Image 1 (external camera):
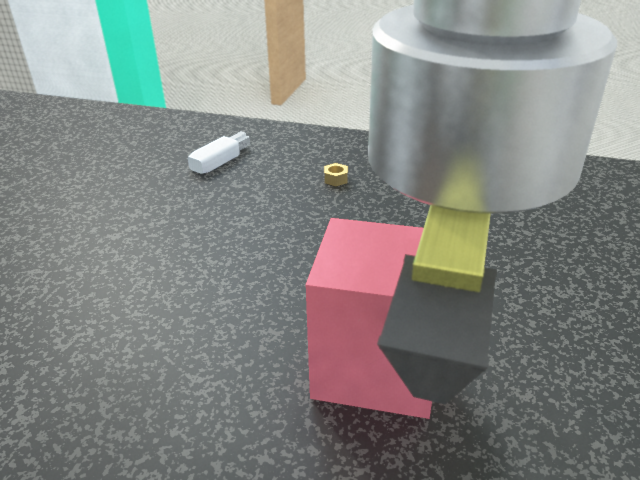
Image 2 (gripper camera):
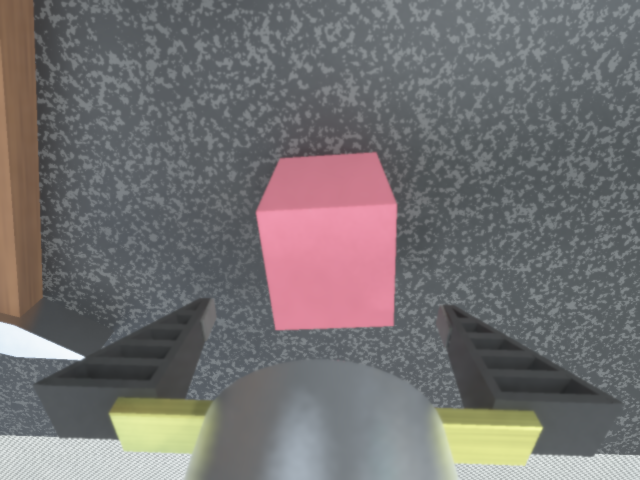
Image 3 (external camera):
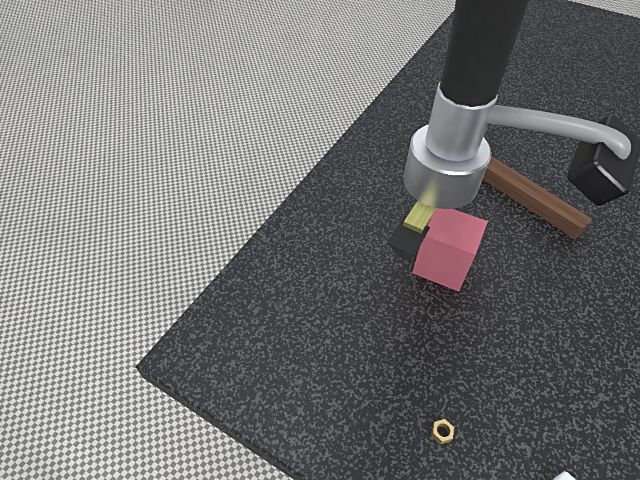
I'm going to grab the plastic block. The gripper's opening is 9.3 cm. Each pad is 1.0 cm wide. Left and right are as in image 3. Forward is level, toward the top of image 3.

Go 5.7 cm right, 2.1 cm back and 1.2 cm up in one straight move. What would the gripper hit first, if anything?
Nothing
